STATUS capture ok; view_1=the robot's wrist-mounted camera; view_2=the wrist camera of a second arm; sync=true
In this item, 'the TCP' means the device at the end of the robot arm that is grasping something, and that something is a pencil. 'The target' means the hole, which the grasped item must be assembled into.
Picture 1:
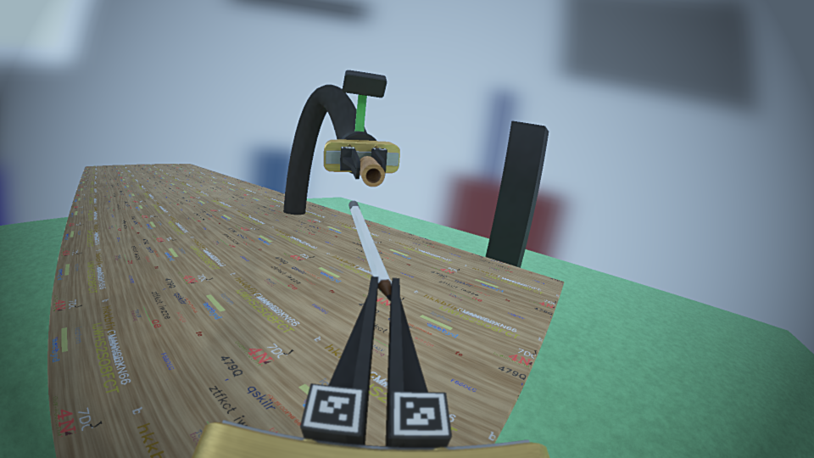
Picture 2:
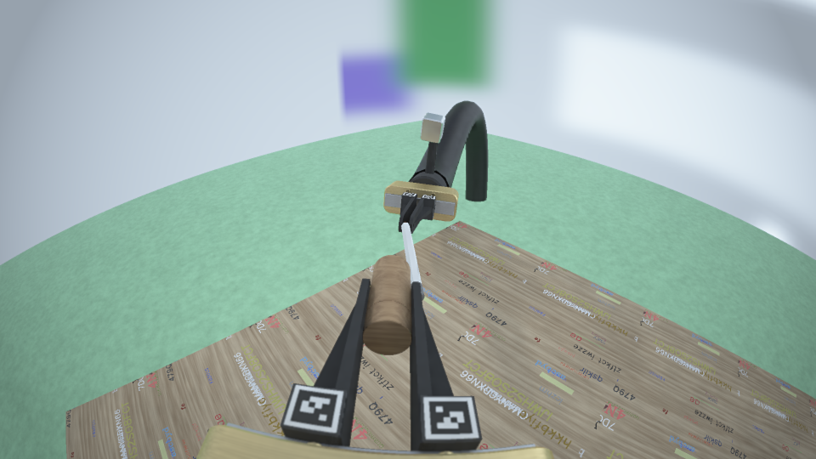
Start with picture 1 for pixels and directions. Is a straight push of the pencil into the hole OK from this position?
Not yet. Tilt the pencil's rear end 3 degrees left and 3 degrees up in the image, pivoting on its leading end. Shift the pencil 20.3 mm right and 23.2 mm up in the image. Then guide it straight in.
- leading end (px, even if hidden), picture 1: (353, 204)
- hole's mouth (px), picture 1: (373, 175)
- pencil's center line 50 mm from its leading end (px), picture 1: (361, 226)
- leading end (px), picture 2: (418, 297)
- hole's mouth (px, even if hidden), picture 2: (391, 271)
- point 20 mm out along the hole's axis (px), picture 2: (393, 254)
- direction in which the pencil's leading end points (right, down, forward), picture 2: [0.07, 0.37, -0.93]
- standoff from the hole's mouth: 9.7 mm
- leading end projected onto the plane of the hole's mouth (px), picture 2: (418, 306)
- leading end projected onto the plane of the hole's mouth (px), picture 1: (352, 201)

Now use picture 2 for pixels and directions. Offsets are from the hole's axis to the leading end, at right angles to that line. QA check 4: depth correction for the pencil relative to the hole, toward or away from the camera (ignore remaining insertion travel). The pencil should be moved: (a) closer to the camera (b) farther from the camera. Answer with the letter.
a

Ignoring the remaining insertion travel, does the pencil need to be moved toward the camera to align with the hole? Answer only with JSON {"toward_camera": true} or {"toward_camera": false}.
{"toward_camera": true}
